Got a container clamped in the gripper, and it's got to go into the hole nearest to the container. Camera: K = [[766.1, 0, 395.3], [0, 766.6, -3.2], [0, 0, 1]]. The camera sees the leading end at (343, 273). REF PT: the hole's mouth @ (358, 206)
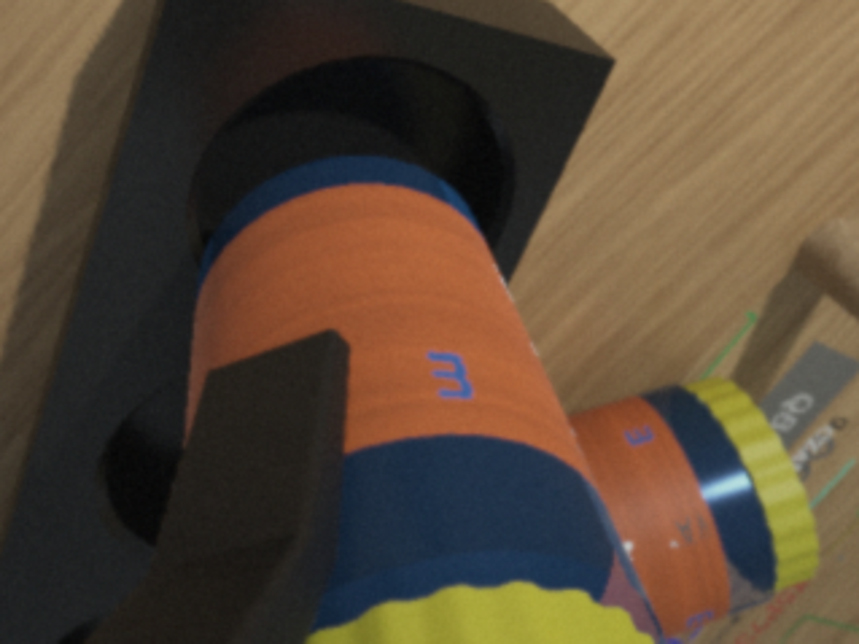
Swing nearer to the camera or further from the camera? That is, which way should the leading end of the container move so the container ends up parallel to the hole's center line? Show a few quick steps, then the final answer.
Leading end at (343, 273)
50 mm back along its center line: (388, 519)
If it were straight, that would be at (402, 521)
The difference has a component of 6.6 px nearer to the camera
At about 4.78 px/mm, that's 6.6 / 4.78 = 1.4 mm
Its tail end leans asin(1.4 / 50) = 2° that way, so its leading end points further from the camera
Final answer: Nearer

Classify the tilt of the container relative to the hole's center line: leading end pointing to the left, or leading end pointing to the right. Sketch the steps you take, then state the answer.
Leading end at (343, 273)
50 mm back along its center line: (388, 519)
If it were straight, that would be at (402, 521)
The difference has a component of 12.9 px to the left
At about 7.43 px/mm, that's 12.9 / 7.43 = 1.7 mm
Its tail end leans asin(1.7 / 50) = 2° that way, so its leading end points to the right
Final answer: Right

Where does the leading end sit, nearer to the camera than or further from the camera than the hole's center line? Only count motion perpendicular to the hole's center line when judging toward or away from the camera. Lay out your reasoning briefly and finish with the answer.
Leading end at (343, 273), hole at (358, 206)
Gap along the axis ≈ 6.7 mm
Pushed straight in, it lands at (338, 250)
Its miss has a component of 36.3 px further from the camera
Scale that way ≈ 3.97 px/mm
Offset = 36.3 / 3.97 = 9.1 mm
Final answer: Further

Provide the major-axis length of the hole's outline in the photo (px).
316

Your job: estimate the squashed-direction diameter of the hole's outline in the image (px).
256

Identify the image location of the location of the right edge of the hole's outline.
(505, 162)

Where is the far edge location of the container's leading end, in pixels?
(369, 368)

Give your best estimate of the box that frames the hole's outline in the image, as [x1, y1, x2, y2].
[197, 66, 506, 330]

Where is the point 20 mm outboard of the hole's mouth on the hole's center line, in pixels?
(378, 275)

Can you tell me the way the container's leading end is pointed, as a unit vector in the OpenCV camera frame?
[-0.18, -0.34, 0.92]

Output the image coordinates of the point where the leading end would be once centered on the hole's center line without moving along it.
(364, 227)

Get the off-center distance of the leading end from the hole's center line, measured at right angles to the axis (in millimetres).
11.0

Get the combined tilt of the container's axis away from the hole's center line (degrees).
3
